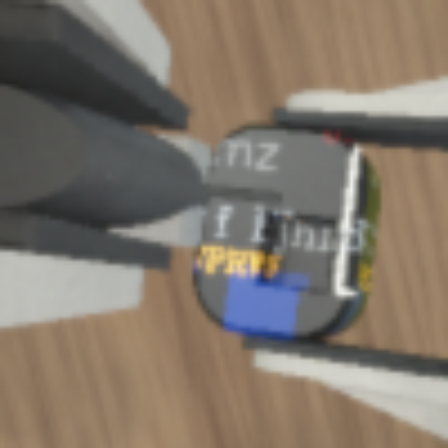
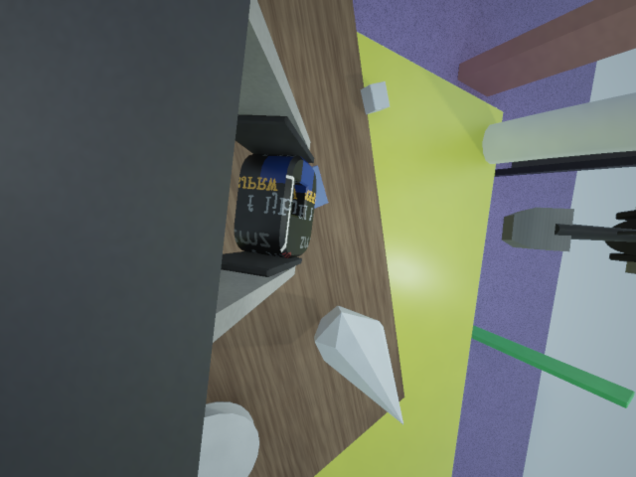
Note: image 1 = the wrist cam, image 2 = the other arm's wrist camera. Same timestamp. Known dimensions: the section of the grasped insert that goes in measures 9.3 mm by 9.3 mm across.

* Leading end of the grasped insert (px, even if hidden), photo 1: [169, 194]
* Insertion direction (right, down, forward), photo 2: [-0.95, -0.13, 0.30]

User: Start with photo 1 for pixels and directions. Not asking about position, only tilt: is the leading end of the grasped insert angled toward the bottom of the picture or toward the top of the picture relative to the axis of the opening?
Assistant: Up

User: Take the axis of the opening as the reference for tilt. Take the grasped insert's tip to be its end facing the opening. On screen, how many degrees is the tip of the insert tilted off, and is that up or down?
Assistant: 2.1°, up

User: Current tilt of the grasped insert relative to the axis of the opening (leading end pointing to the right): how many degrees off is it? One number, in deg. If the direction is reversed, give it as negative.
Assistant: 0.1
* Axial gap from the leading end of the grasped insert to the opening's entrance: 55 mm

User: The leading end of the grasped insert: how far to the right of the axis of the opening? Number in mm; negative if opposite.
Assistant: -1

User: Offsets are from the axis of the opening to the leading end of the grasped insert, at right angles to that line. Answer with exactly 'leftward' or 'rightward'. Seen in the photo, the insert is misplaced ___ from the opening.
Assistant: leftward
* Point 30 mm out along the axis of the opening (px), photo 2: [403, 208]
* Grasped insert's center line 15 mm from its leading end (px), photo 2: [585, 232]
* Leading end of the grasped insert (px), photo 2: [507, 227]
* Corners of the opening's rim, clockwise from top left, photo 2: [296, 179], [307, 186], [304, 217], [291, 214]
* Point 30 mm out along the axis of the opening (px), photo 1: [245, 237]
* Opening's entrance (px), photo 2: [300, 199]

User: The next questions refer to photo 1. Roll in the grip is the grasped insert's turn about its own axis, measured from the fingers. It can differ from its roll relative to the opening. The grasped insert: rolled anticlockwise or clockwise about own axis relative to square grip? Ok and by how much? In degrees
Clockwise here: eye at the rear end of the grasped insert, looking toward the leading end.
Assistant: 0.0 degrees

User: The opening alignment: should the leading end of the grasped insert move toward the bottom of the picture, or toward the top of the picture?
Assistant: Down

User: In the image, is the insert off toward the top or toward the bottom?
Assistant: Top
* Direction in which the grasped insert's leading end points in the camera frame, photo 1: [0.26, -0.03, 0.97]
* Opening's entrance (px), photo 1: [295, 252]
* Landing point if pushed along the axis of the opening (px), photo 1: [285, 234]
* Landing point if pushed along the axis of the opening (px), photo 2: [301, 208]

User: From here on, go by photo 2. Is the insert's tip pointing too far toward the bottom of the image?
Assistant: Yes
